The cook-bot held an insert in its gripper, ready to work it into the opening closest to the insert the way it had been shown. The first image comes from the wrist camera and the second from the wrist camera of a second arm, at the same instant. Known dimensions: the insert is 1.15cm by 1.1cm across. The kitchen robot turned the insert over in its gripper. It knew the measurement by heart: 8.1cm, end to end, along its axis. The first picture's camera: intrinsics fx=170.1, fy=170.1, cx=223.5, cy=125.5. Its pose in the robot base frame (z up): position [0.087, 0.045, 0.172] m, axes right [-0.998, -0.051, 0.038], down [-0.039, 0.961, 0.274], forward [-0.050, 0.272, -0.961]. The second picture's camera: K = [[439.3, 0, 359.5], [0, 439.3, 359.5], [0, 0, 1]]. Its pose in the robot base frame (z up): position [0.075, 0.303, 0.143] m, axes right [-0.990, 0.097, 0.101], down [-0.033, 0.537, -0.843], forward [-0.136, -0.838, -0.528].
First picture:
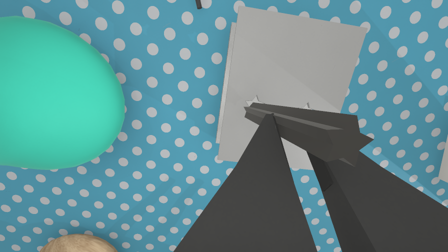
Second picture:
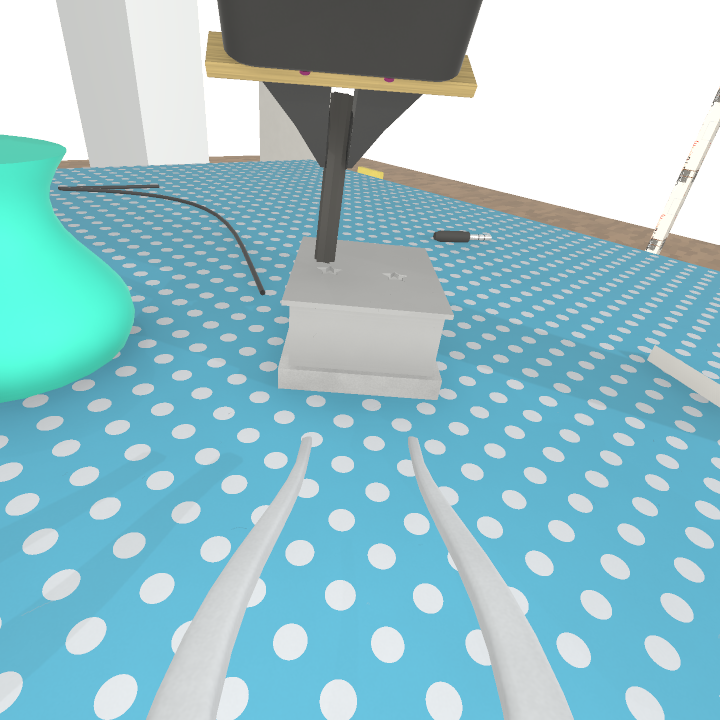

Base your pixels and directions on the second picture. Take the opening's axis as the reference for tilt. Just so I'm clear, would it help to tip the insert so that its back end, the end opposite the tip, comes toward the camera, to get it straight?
Yes
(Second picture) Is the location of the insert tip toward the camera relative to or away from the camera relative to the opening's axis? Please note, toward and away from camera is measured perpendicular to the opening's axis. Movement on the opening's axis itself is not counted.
toward
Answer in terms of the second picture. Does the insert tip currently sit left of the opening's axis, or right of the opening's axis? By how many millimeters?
left, 3.6 mm
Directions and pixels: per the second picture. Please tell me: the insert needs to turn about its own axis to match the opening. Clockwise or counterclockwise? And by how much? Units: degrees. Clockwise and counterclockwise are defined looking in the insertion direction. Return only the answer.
counterclockwise, 4 degrees
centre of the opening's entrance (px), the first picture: (254, 105)
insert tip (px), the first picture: (251, 111)
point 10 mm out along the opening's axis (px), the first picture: (258, 108)
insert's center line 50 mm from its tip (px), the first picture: (283, 121)
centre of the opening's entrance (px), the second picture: (329, 270)
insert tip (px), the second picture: (324, 260)
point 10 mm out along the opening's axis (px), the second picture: (330, 253)
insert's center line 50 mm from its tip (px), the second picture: (334, 164)
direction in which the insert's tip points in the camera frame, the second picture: [-0.15, 0.89, 0.43]
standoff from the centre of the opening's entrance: 6.4 mm
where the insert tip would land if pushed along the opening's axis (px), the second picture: (323, 271)
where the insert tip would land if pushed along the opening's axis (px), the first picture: (249, 109)
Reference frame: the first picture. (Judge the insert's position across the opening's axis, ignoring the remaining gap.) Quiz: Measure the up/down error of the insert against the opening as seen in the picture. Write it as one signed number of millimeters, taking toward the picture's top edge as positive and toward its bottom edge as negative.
-2.7 mm
